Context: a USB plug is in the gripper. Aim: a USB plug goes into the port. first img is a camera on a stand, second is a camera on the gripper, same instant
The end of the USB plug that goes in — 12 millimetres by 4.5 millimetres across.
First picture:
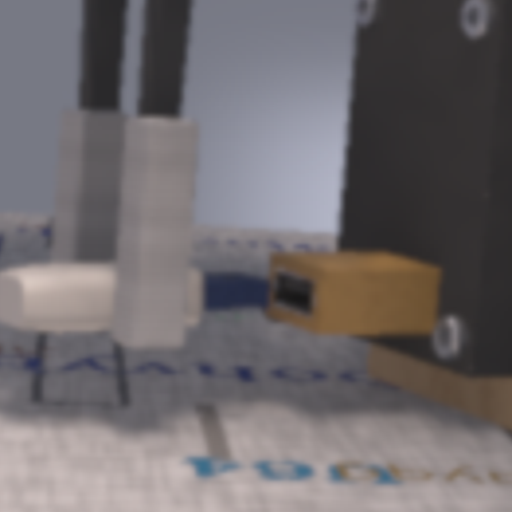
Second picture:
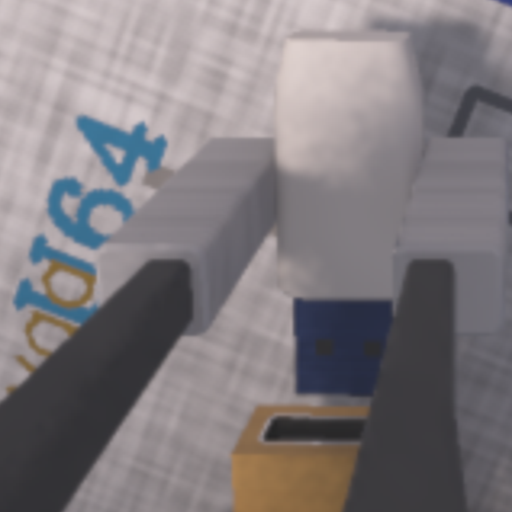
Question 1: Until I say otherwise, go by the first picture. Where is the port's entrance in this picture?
[293, 292]
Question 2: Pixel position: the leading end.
[253, 289]
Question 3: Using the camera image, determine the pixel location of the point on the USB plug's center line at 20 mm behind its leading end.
[134, 294]
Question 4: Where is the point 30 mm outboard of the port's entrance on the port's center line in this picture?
[116, 293]
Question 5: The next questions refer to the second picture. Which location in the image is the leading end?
[352, 387]
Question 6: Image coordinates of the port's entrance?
[322, 429]
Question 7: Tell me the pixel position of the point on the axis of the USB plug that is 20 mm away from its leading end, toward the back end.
[350, 214]
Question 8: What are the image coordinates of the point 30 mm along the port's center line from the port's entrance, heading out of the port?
[313, 174]
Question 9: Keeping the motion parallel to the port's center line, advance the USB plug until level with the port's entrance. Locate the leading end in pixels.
[354, 430]
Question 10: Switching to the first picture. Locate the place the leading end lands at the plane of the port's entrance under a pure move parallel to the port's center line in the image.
[283, 289]
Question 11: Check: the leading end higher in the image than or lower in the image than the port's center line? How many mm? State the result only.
0.6 mm higher
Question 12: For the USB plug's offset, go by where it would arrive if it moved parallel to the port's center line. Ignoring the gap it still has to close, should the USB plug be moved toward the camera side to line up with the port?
Yes
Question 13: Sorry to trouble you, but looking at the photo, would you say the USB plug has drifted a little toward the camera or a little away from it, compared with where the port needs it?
away
